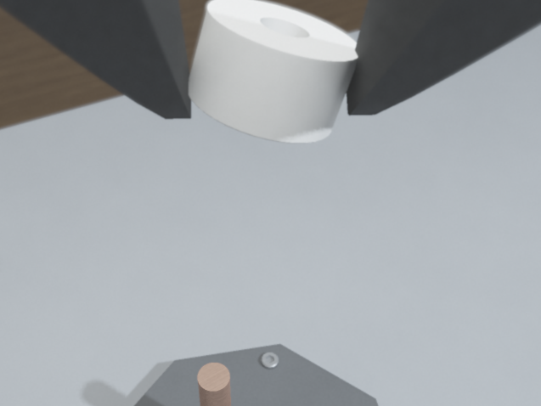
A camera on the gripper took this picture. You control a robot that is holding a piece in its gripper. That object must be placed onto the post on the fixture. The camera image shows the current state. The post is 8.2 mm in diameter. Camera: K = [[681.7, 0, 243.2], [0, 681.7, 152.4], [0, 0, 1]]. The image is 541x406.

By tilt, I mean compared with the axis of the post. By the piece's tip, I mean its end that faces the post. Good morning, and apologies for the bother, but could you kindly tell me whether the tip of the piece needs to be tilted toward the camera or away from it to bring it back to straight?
Away
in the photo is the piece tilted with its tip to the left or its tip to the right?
left
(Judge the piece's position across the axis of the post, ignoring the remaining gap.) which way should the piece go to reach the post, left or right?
left
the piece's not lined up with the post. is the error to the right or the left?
to the right
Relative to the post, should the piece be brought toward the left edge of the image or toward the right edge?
It should be brought toward the left edge.
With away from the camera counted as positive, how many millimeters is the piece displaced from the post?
-0.7 mm
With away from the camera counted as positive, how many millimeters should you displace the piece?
0.7 mm
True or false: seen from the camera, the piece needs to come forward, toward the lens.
False
